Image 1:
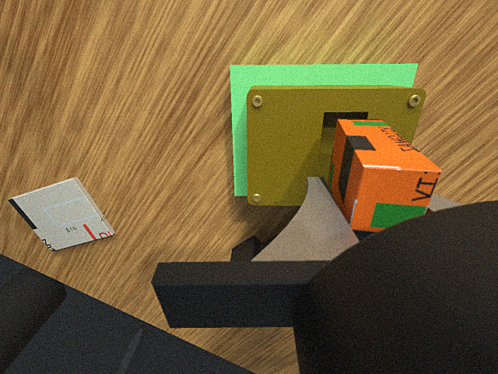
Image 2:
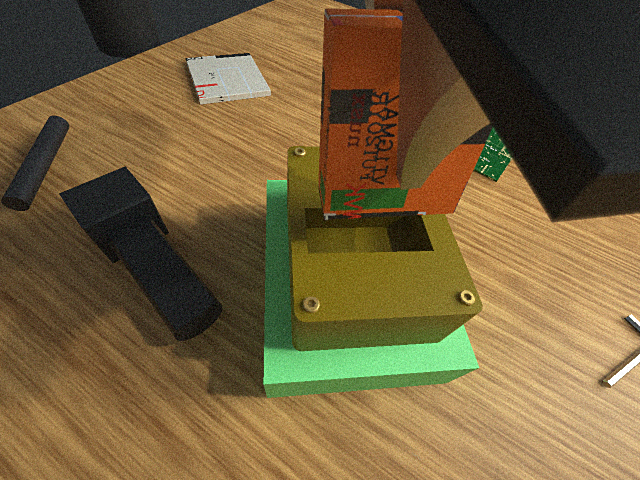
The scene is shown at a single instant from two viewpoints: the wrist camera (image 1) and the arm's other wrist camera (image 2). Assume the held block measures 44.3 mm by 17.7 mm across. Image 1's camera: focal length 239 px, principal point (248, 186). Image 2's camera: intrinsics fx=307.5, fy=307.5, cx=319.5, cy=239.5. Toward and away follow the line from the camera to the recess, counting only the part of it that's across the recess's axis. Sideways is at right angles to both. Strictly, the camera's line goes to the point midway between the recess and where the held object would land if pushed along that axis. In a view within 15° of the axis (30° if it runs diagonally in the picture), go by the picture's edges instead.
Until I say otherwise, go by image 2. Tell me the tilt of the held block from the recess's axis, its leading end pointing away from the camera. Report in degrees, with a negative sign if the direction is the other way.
-7
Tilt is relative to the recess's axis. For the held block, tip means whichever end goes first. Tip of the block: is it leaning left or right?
Right.
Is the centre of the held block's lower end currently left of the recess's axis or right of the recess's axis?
right
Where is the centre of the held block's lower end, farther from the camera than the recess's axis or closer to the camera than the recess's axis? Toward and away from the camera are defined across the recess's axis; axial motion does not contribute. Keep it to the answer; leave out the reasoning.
farther
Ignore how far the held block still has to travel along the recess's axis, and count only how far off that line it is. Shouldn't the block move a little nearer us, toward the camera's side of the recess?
Yes
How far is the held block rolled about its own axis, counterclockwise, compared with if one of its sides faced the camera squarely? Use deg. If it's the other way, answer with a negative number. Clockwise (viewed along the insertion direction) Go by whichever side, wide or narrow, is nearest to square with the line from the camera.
22
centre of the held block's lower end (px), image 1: (349, 165)
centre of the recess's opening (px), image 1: (338, 158)
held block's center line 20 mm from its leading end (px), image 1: (357, 185)
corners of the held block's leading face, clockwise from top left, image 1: (337, 118), (380, 119), (359, 206), (324, 203)
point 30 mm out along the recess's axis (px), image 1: (359, 181)
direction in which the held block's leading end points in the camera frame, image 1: [0.19, -0.47, 0.86]
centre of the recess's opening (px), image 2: (367, 228)
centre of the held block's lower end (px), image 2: (383, 200)
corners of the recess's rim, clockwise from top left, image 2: (304, 207), (418, 207), (434, 250), (308, 253)
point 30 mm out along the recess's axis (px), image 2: (388, 171)
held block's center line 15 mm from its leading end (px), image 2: (391, 163)
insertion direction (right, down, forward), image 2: [-0.10, 0.58, 0.81]
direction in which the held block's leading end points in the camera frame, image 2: [-0.03, 0.70, 0.72]
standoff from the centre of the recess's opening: 16.4 mm
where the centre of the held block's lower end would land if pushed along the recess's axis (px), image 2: (372, 228)
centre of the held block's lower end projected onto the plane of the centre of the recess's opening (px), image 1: (339, 154)
